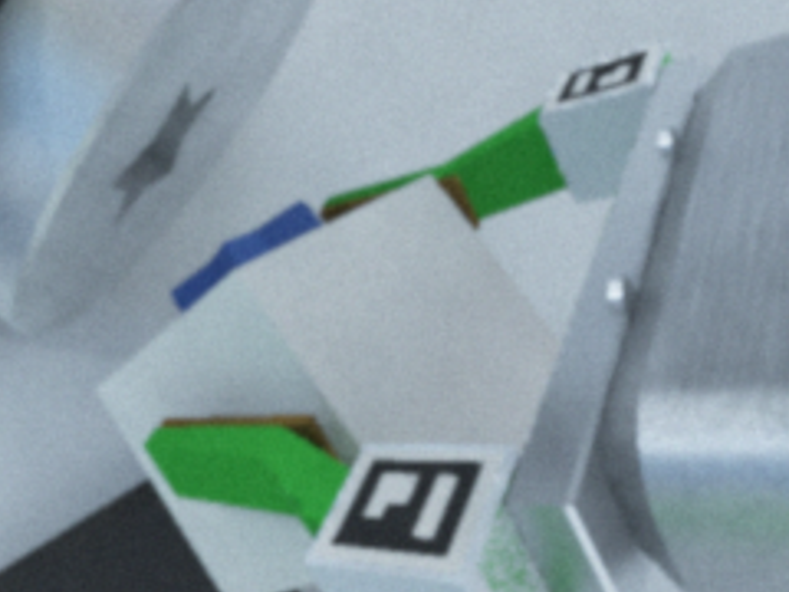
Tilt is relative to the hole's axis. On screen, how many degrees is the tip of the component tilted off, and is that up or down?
19°, up
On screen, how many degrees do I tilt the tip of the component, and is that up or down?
19°, down
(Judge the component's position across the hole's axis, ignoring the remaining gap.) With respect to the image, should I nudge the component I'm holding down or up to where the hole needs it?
up
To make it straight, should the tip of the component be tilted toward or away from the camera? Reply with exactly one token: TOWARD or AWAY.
TOWARD
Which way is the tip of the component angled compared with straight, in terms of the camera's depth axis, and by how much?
Away from the camera, 4°
